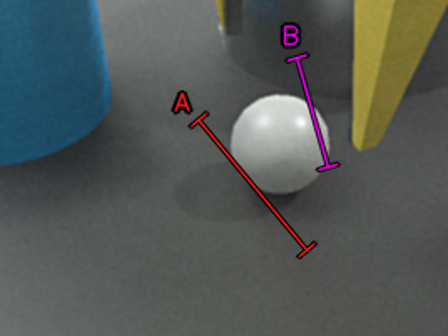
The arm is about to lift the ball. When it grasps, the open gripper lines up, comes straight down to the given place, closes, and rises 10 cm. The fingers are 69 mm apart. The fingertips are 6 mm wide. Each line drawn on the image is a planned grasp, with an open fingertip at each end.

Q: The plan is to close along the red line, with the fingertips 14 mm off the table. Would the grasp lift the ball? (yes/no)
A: no
